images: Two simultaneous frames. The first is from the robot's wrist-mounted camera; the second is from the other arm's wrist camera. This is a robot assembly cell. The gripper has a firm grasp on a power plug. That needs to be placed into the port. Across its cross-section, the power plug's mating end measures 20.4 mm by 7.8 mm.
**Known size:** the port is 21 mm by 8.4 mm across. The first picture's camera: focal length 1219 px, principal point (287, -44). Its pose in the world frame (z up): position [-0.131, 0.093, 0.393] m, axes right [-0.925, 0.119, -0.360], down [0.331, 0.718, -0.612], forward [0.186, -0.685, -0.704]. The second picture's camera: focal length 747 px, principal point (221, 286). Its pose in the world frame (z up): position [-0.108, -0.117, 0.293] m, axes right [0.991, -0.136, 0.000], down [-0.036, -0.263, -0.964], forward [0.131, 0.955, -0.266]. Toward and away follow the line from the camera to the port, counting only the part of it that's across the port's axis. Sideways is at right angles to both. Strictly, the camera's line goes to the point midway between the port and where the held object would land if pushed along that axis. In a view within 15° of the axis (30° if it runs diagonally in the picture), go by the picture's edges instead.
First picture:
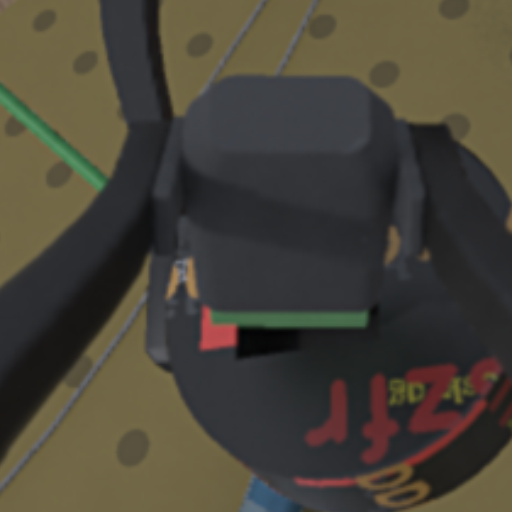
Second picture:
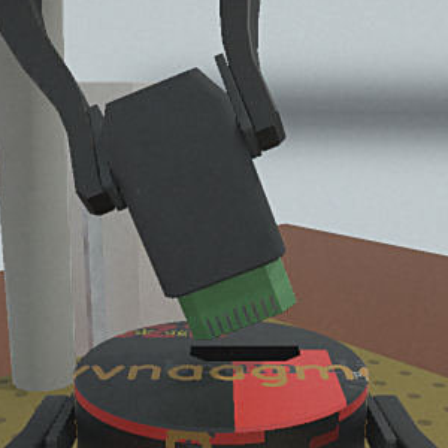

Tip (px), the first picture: (288, 299)
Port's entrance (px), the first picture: (306, 320)
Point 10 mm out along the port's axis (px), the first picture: (279, 289)
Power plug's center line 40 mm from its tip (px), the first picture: (289, 141)
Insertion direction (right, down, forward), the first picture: [0.36, 0.62, 0.70]
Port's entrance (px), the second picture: (245, 353)
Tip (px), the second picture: (245, 320)
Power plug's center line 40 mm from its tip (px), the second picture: (164, 116)
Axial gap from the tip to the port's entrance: 7 mm
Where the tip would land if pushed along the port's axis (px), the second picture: (245, 353)
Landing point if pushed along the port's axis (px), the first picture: (305, 319)
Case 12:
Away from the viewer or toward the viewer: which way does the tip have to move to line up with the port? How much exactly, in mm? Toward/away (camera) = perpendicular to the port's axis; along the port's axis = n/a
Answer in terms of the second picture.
0 mm
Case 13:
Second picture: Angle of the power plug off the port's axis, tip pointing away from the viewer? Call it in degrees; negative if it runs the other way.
-0.1
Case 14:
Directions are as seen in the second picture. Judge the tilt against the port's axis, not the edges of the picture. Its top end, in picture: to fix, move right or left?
right
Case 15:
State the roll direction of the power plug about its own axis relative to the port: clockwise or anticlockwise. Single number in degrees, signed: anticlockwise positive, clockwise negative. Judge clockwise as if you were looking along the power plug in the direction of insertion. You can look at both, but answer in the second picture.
0.0
